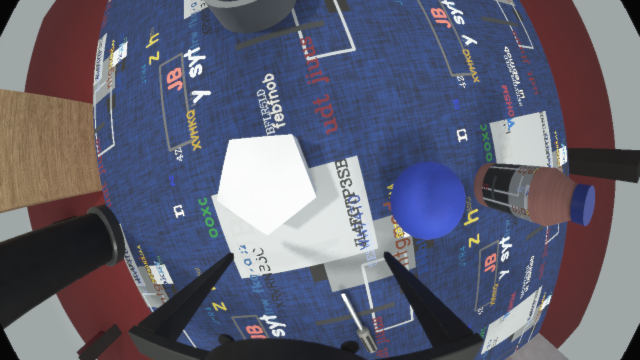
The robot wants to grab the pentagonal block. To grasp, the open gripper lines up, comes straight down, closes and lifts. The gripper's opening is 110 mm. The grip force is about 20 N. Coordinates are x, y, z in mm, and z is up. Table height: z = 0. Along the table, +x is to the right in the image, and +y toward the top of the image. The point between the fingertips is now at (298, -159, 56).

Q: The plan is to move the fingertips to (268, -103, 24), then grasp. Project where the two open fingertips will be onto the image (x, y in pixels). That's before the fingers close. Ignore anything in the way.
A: (210, 175) and (339, 172)

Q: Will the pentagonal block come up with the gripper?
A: Yes.
